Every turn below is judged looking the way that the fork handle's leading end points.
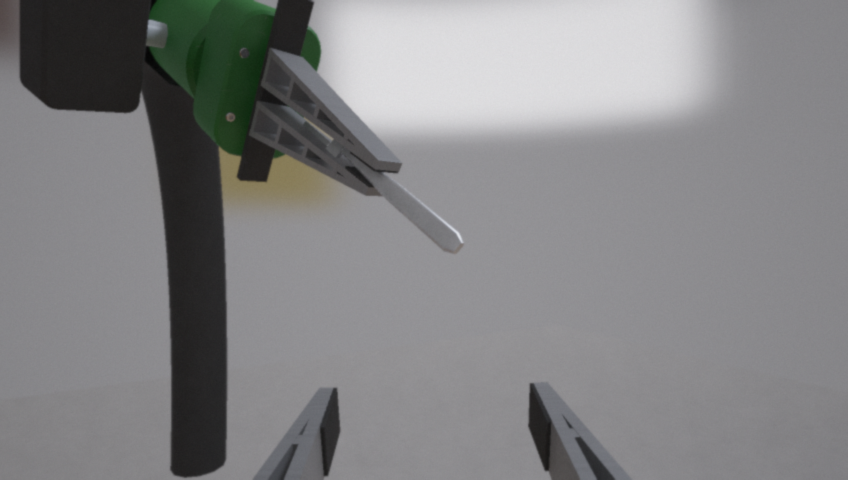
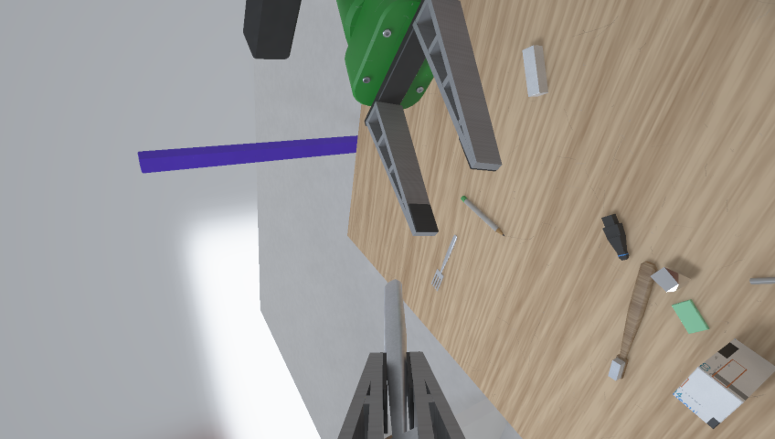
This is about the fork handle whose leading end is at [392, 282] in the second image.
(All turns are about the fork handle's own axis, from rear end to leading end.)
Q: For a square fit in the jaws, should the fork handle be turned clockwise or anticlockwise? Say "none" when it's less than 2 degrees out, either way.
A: clockwise
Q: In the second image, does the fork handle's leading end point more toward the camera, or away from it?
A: away
